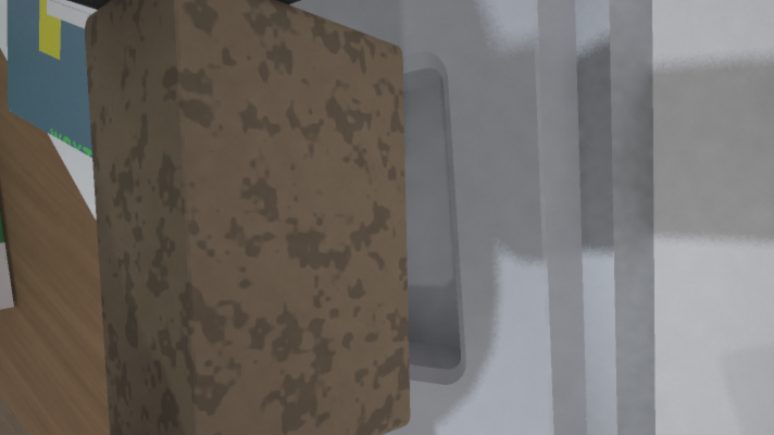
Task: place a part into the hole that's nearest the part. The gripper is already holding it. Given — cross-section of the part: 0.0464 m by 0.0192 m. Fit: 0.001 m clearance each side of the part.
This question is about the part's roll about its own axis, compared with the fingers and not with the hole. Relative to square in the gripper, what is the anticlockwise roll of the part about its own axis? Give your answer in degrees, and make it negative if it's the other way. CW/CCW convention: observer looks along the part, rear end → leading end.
0
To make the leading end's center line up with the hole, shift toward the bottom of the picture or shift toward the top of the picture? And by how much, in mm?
Up, 1 mm
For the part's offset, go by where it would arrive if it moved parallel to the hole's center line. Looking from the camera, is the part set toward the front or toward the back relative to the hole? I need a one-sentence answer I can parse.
It is set toward the front.
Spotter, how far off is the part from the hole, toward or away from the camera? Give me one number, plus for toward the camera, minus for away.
+7 mm
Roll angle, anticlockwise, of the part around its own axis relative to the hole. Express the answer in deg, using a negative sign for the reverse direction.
0
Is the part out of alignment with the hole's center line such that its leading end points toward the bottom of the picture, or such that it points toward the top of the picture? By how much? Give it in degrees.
Down, 7°
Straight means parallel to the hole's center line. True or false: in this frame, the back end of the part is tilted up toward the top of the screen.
True
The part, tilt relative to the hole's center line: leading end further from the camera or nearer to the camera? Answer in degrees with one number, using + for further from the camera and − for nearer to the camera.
-7
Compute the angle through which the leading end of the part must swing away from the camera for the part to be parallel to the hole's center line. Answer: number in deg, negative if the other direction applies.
7
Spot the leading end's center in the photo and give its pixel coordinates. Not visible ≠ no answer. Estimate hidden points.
(353, 241)
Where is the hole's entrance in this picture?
(390, 227)
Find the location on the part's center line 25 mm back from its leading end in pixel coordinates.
(165, 245)
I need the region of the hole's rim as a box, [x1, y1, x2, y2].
[328, 62, 456, 374]
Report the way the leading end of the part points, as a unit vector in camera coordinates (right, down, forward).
[0.65, -0.07, 0.76]
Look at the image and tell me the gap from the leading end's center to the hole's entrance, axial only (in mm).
19 mm
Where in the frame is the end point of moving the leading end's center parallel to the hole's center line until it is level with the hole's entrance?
(427, 228)
